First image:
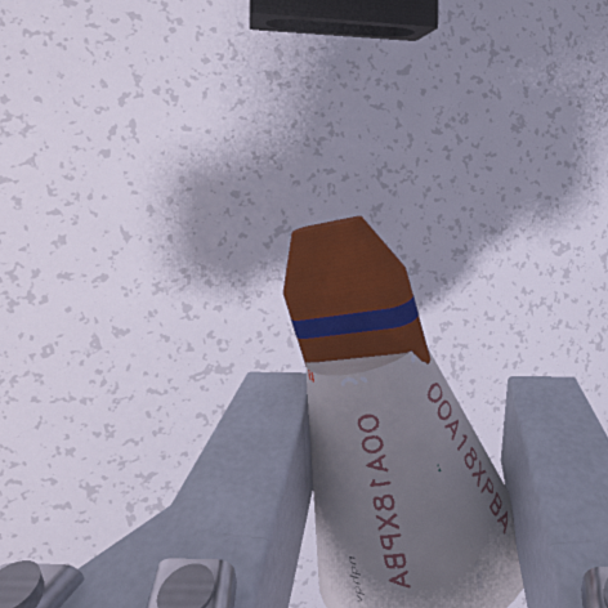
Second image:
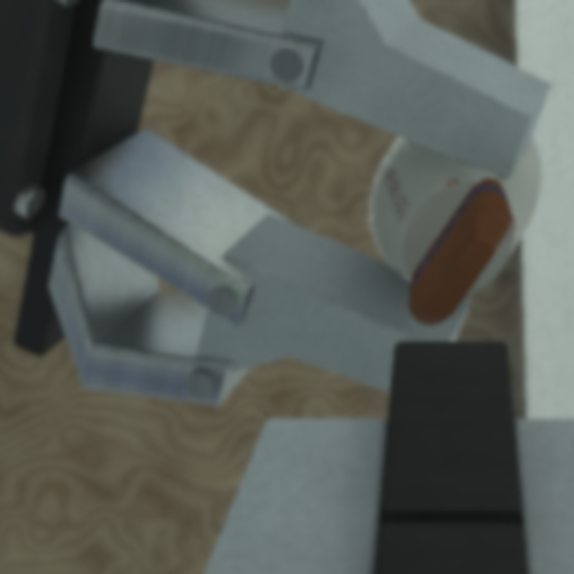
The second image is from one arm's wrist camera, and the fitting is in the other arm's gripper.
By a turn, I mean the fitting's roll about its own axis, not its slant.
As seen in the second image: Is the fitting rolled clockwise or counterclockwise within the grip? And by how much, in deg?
Clockwise, 16 degrees
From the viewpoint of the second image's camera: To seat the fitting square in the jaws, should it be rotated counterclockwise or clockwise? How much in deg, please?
Counterclockwise, 16 degrees
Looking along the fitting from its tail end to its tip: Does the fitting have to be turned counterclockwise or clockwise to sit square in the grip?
Clockwise
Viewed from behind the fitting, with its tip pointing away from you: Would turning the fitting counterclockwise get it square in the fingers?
No
